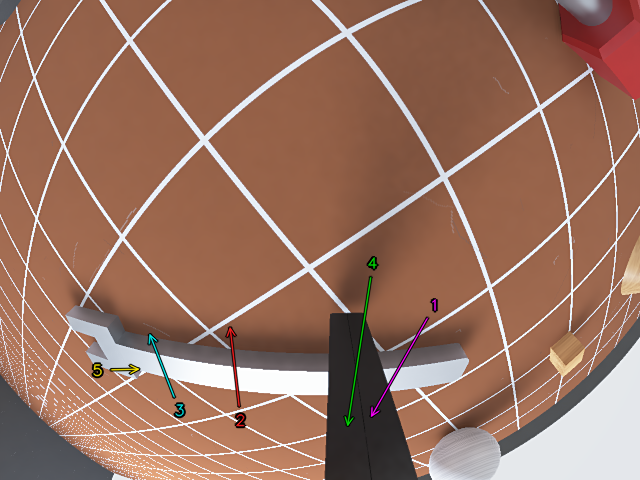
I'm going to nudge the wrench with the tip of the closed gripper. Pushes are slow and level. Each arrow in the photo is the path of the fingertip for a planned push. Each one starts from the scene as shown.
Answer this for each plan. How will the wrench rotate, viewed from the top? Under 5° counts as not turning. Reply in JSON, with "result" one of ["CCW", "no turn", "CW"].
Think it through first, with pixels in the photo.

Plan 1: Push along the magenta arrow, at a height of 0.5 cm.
Center of mass: (216, 367)
Path: (427, 318) to (371, 416)
Looking along the push, its line passes 8.8 cm left of the center of mass.
Pushing on the left turns it clockwise.
Answer: {"result": "CW"}

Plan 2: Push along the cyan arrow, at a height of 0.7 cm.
Center of mass: (216, 367)
Path: (174, 397) to (150, 334)
Looking along the push, its line passes 3.4 cm left of the center of mass.
Pushing on the left turns it clockwise.
Answer: {"result": "CW"}
